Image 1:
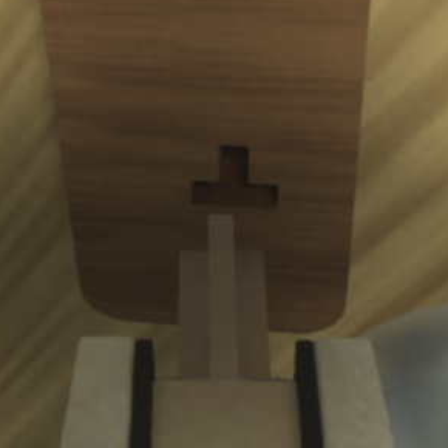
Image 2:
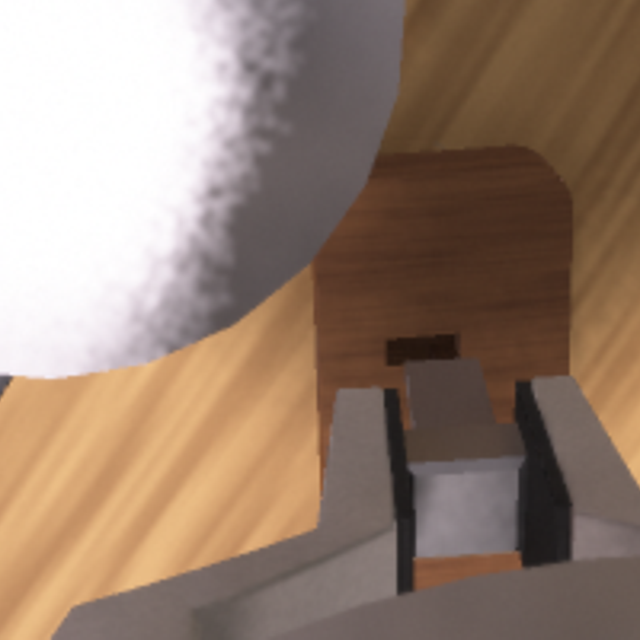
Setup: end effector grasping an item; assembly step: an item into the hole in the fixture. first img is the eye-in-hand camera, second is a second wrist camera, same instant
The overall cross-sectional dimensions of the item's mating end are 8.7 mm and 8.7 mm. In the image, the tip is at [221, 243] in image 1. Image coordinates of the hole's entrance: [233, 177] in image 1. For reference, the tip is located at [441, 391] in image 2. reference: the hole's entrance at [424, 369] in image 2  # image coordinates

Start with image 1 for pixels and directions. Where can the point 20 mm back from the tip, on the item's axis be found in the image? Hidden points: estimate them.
[225, 420]
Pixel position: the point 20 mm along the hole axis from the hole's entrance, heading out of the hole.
[222, 332]
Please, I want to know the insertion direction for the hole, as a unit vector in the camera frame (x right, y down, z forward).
[0.14, -0.59, 0.79]
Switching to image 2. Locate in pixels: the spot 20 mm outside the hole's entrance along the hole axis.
[451, 444]
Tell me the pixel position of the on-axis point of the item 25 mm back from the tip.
[463, 497]
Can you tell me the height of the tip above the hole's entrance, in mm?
8 mm
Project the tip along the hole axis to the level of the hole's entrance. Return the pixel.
[430, 361]
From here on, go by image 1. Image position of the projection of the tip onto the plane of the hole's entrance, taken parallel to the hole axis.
[225, 183]
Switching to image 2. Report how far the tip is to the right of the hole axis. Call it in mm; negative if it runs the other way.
1
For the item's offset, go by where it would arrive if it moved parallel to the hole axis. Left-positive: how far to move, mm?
1 mm
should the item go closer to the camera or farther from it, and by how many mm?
farther from the camera, 1 mm
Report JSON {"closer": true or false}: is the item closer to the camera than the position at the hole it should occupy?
{"closer": true}
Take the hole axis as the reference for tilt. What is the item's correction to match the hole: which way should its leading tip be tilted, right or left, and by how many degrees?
Left, 4 degrees
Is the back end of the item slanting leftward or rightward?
It slants leftward.
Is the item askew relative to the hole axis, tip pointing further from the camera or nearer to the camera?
Further
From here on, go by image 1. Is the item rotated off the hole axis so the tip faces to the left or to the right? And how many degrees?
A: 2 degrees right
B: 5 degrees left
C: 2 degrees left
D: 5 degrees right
B
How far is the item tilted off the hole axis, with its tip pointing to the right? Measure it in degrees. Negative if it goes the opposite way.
-5
